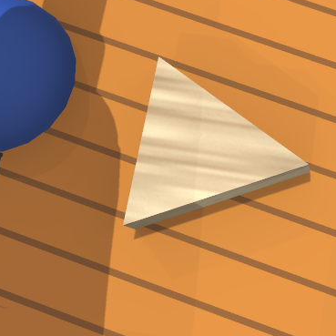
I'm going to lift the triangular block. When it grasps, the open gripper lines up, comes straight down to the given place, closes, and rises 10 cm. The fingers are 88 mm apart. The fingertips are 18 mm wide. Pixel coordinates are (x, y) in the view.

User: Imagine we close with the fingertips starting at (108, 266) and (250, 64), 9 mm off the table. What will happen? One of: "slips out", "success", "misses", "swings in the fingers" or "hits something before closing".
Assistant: success
